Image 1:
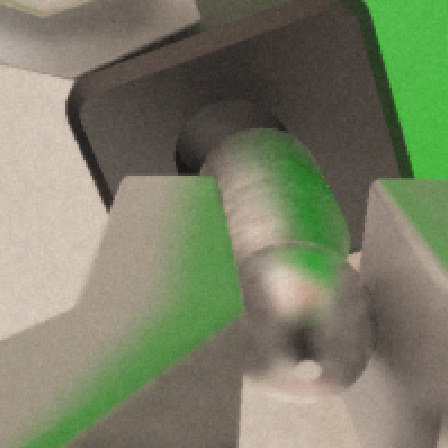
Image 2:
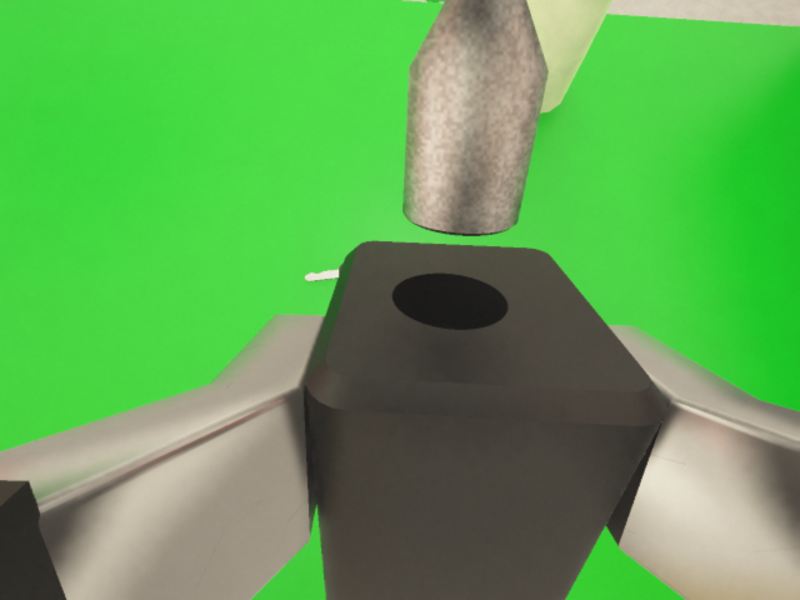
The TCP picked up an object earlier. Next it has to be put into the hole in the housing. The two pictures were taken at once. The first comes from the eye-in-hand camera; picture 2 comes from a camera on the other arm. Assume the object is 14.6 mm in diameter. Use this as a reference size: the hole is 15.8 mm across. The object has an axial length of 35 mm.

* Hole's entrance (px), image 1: (232, 155)
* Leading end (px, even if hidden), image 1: (258, 183)
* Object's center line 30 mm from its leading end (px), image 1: (297, 329)
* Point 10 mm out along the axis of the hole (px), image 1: (240, 184)
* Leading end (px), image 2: (459, 216)
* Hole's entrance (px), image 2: (449, 297)
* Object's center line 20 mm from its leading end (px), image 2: (482, 26)
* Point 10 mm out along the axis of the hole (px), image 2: (458, 228)
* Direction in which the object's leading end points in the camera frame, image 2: [-0.02, 0.85, 0.52]
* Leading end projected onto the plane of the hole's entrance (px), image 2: (449, 290)
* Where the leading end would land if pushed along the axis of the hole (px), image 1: (248, 152)

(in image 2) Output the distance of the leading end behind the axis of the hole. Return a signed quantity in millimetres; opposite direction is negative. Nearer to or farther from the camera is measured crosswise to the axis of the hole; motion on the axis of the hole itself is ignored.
2.2

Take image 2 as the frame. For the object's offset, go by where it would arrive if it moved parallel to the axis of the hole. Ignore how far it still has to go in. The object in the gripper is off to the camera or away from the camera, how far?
Away from the camera, 2.2 mm.

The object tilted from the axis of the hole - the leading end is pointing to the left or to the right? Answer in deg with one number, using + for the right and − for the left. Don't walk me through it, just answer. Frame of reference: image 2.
0

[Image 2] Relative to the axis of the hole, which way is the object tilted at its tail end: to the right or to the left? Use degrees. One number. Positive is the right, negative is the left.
0

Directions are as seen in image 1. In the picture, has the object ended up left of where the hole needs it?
No

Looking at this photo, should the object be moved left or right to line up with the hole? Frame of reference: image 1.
It should be moved left.
